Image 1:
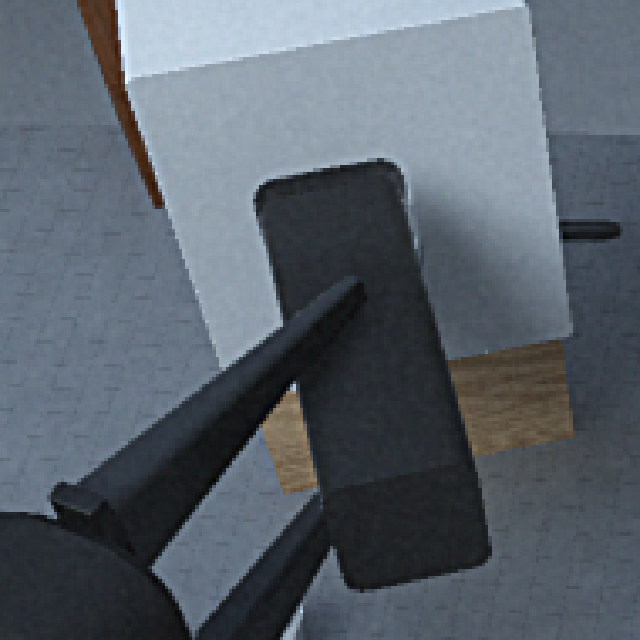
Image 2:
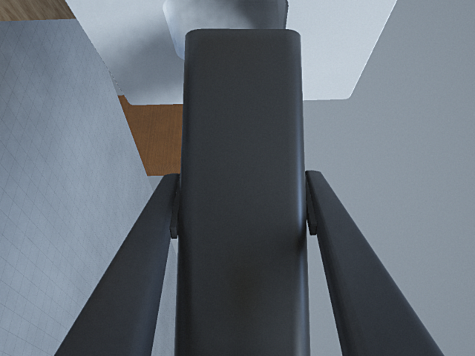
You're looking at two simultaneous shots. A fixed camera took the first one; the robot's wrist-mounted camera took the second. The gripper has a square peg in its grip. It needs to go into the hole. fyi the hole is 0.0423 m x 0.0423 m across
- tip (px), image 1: (340, 246)
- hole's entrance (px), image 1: (341, 233)
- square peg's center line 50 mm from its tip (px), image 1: (370, 369)
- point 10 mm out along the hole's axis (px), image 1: (345, 256)
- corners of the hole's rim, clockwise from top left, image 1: (251, 185), (399, 157), (425, 277), (285, 304)
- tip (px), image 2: (243, 58)
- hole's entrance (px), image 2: (227, 31)
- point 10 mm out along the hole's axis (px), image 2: (228, 54)
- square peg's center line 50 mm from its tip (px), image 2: (242, 189)
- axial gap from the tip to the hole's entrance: 12.3 mm
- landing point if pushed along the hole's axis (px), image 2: (242, 29)
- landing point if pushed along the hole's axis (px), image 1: (334, 217)
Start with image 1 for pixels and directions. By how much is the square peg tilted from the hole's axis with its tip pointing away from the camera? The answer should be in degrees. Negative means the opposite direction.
-1.3
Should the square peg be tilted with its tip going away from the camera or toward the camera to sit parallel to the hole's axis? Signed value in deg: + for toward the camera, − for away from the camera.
-1.3
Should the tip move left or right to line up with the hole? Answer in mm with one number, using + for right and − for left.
+0.9
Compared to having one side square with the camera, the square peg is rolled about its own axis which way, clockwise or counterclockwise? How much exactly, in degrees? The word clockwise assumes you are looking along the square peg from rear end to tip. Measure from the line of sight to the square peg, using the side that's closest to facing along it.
clockwise, 0.4°
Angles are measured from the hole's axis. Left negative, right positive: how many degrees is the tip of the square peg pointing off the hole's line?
-2.0°
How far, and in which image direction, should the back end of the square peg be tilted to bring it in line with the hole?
2.0° to the left
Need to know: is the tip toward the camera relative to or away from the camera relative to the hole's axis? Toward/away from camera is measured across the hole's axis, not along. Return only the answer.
toward
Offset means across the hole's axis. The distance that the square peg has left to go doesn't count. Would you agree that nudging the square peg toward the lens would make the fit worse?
Yes
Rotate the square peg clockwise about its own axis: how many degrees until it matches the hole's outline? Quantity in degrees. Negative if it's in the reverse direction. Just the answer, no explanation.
-0.8
